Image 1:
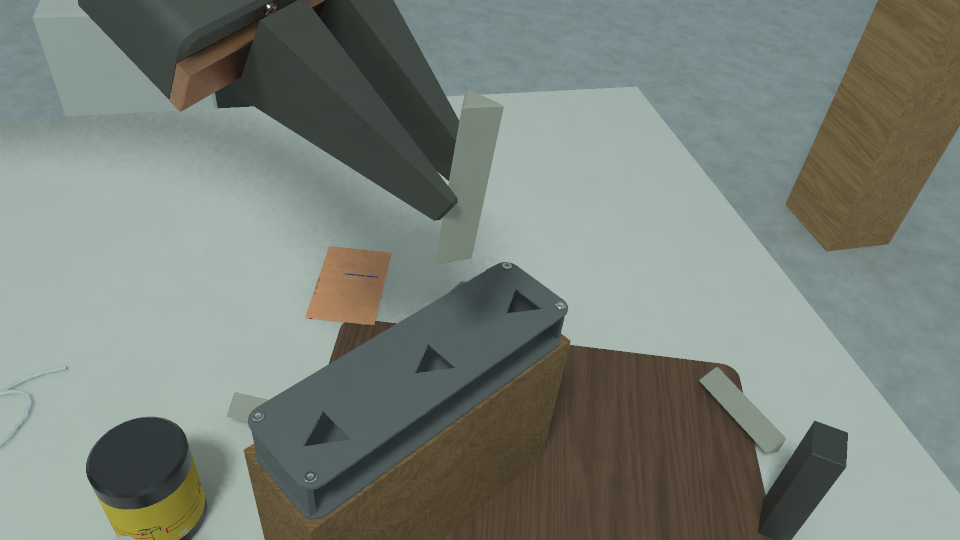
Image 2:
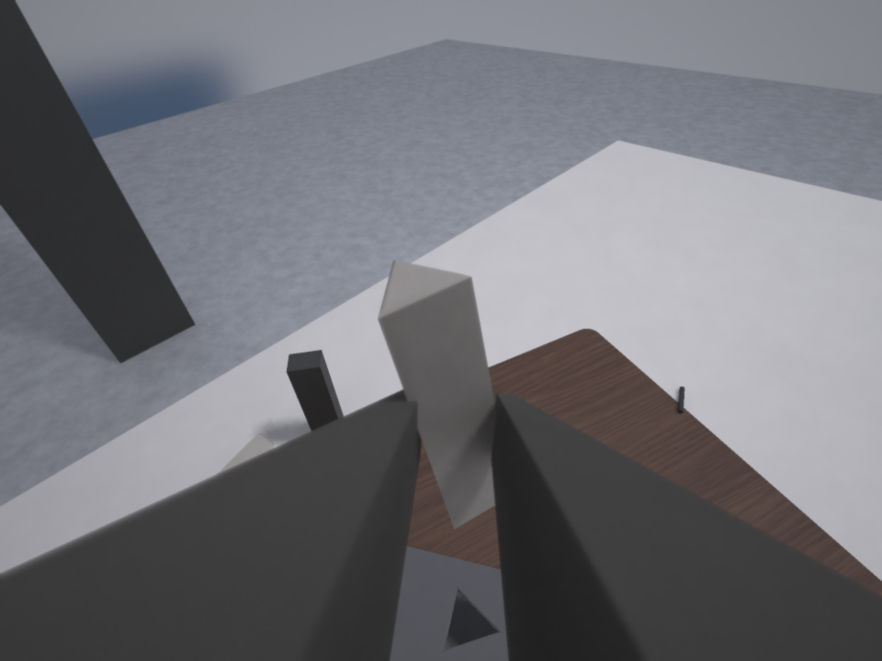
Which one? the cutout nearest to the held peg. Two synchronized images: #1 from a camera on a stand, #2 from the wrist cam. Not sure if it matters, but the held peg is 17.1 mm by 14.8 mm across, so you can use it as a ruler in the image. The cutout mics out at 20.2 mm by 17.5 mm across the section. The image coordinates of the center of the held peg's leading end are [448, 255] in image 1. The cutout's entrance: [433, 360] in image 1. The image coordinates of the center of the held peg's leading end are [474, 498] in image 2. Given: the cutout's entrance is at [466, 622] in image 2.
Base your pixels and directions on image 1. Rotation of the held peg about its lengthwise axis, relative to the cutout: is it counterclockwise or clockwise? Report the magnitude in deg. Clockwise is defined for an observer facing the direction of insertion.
counterclockwise, 11 degrees
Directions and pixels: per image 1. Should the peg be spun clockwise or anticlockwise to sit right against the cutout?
clockwise
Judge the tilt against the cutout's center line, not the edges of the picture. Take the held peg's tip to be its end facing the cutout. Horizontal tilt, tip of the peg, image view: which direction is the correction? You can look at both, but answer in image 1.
Right
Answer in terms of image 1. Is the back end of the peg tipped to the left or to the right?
right
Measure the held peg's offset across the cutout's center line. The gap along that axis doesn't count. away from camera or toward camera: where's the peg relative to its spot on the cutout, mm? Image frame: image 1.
toward camera, 7.5 mm
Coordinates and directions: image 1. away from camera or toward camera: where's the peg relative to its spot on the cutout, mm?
toward camera, 7.5 mm
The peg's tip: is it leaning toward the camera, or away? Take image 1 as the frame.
toward
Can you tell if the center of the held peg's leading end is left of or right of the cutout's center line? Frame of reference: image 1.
right
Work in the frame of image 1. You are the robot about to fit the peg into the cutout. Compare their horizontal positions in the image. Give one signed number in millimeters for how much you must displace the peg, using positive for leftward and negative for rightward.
+3.7 mm
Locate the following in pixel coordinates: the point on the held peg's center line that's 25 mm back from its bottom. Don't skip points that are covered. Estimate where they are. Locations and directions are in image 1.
[457, 205]
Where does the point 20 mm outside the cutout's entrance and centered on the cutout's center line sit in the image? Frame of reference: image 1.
[434, 333]
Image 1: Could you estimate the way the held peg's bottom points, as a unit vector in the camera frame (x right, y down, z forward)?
[-0.17, 0.79, 0.59]
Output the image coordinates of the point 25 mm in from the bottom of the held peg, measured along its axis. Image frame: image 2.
[458, 442]
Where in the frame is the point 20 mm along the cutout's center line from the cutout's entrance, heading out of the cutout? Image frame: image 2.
[464, 603]
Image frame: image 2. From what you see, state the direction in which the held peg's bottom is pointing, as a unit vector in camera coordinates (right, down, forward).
[0.19, 0.75, 0.63]
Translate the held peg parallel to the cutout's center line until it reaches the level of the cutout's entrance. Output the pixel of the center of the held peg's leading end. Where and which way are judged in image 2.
[478, 601]
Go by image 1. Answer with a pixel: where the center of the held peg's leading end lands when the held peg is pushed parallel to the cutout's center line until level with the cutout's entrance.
[440, 373]
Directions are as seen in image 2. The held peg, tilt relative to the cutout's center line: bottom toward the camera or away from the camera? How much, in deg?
toward, 2 degrees
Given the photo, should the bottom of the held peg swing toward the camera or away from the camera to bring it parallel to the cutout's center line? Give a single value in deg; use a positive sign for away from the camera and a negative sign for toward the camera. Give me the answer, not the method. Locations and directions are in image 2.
2
